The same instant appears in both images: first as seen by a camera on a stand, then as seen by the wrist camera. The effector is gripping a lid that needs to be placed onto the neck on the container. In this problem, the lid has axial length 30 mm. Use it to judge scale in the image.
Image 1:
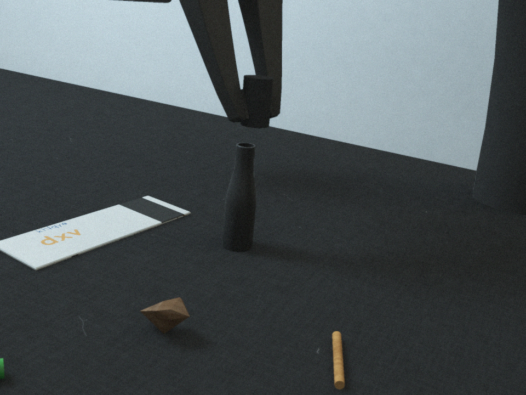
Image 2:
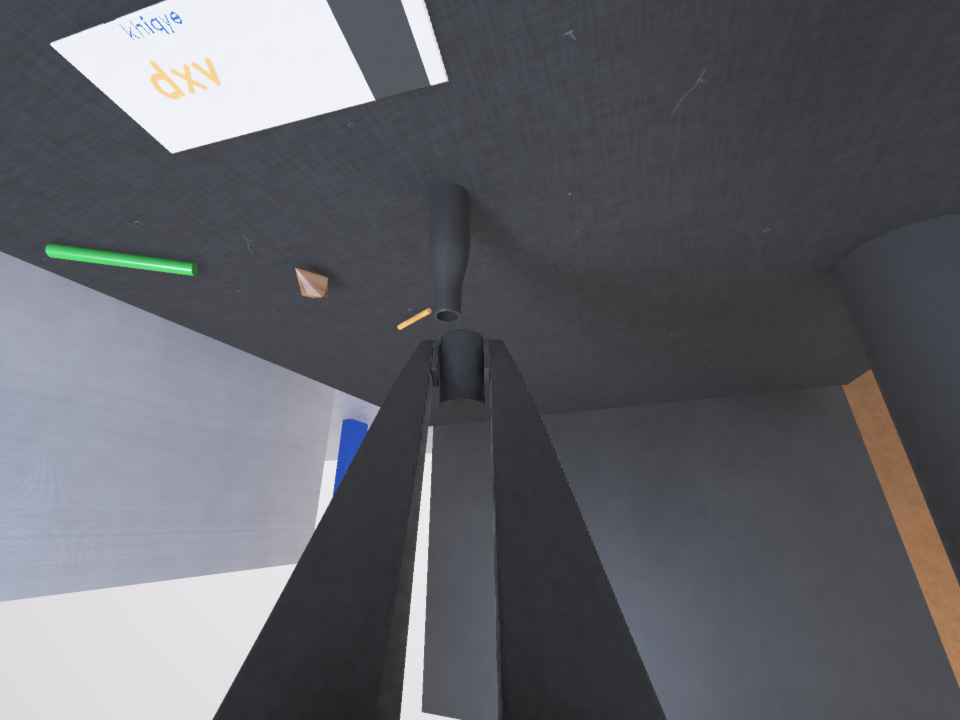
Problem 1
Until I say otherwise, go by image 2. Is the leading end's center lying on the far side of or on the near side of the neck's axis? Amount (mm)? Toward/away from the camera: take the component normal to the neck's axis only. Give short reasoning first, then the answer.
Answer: Image 2: leading end at (462, 339), neck at (447, 316)
Image 1: leading end at (254, 125), neck at (246, 145)
Let g be the gap along the axis, d the offset away from image 2's camera, and s the offset to the right in image 2
s ≈ 6.7 mm
In image 2 it looks 9.5 mm out along the axis: 0.88 g + 0.48 d - 0.01 s = 9.5
In image 1 it looks 12.9 mm out along the axis: 0.97 g - 0.21 d + 0.16 s = 12.9
Solving: g = 11.8 mm, d = -1.7 mm
=> 1.7 mm to the near side
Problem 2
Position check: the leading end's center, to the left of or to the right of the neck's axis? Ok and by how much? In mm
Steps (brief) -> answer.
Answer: Leading end at (462, 339), neck at (447, 316)
Gap along the axis ≈ 11.9 mm
Pushed straight on, it lands at (462, 315)
Its miss has a component of 15.0 px right
Scale that way ≈ 2.24 px/mm
Offset = 15.0 / 2.24 = 6.7 mm
=> 6.7 mm right
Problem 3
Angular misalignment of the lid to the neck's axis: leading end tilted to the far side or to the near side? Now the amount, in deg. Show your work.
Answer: If it were straight, the lid would be seen about 65° from end-on
It's seen about 63° from end-on
Its back end leans 65 - 63 = 2° to the near side, so its leading end points to the far side
=> 2 deg to the far side
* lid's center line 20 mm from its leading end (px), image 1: (257, 93)
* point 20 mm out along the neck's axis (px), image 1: (248, 113)
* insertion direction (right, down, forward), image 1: [-0.10, 0.94, 0.33]
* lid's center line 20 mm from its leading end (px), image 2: (462, 382)
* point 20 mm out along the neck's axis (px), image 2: (446, 357)
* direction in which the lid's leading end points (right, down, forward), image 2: [-0.02, -0.91, 0.42]
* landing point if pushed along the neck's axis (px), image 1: (252, 143)
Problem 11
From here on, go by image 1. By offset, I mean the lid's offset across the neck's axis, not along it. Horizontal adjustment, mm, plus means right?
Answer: -4.2 mm
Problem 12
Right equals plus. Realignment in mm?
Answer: -4.2 mm
